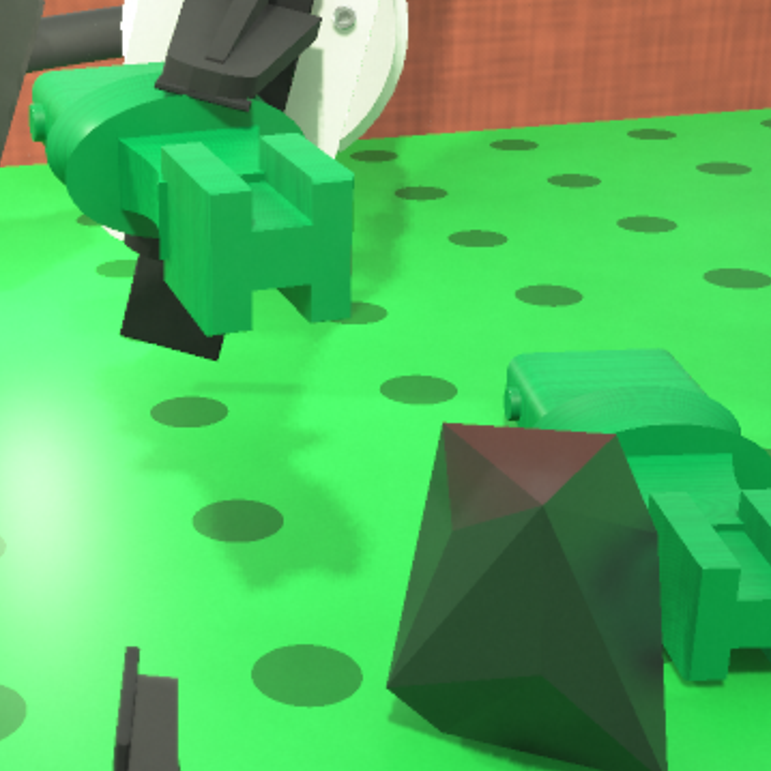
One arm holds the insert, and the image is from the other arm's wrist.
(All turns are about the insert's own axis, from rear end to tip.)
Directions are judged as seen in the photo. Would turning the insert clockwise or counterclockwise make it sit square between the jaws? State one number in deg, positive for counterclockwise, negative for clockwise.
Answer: -15
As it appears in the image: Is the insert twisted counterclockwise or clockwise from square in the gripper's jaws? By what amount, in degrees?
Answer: 15° counterclockwise
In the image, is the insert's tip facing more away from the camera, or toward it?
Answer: toward
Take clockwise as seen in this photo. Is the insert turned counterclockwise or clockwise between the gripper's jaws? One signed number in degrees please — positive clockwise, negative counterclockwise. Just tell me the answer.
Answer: -15
